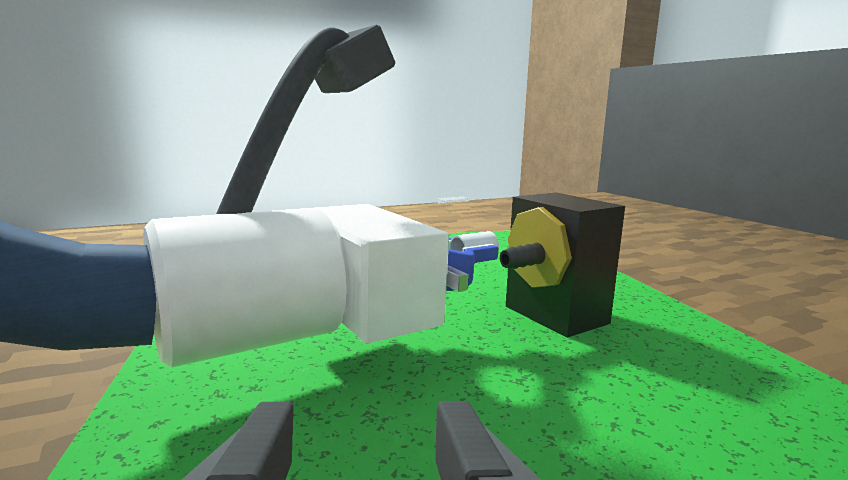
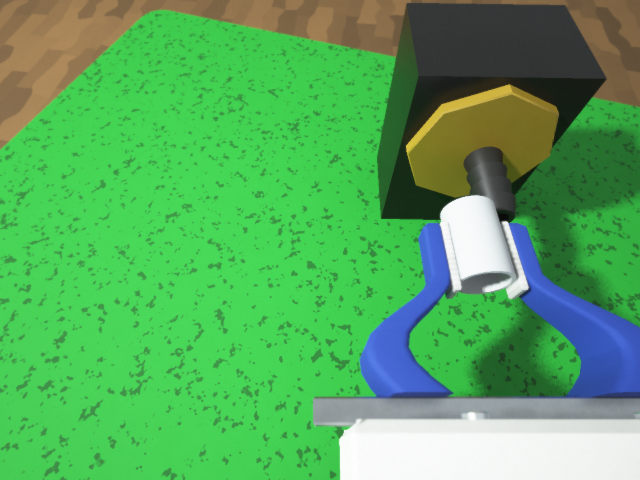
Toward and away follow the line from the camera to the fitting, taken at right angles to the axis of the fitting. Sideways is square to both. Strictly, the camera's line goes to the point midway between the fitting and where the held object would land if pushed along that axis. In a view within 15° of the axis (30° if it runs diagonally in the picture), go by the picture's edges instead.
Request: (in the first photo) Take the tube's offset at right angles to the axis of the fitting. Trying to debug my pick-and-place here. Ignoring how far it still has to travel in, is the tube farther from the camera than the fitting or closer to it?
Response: Farther
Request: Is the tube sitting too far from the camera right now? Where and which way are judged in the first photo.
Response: Yes
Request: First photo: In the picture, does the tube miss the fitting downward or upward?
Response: It misses upward in the picture.
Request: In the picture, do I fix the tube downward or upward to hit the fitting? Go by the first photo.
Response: Fix it downward in the picture.
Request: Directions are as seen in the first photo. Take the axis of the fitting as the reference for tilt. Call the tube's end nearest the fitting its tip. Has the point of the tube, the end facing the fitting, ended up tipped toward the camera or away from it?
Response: Away from it
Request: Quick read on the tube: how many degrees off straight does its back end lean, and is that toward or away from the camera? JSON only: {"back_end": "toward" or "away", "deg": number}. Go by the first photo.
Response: {"back_end": "toward", "deg": 1.8}
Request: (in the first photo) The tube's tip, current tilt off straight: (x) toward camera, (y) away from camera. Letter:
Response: y
